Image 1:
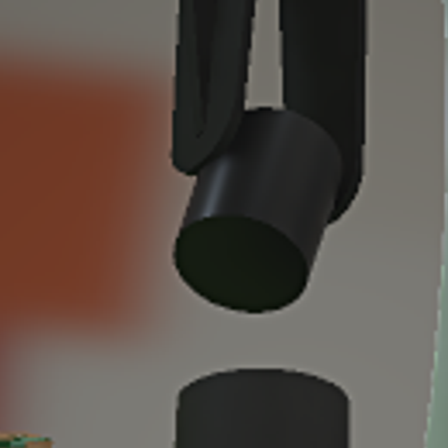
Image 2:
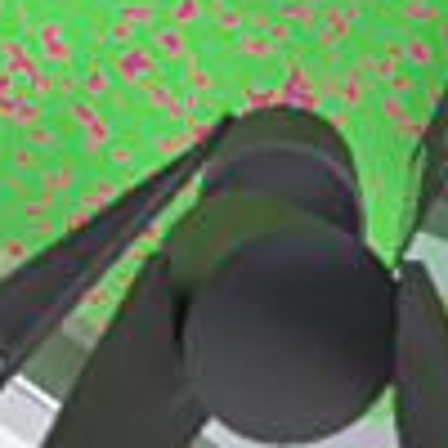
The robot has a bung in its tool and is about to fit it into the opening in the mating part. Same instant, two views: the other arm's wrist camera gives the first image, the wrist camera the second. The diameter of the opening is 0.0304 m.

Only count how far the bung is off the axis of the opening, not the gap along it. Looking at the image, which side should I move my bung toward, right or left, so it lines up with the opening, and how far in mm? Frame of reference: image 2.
Right, 6.4 mm
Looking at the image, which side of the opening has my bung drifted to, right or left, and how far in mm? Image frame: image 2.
Left, 6.4 mm
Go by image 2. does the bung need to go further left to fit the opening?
no
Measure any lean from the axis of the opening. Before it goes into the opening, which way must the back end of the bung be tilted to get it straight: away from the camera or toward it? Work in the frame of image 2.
The back end must be tilted 5° away from the camera.
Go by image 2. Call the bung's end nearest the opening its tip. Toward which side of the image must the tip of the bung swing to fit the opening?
Right
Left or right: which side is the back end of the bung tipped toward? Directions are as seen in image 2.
Right
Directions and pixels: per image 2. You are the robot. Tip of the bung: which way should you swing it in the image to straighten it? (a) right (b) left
a
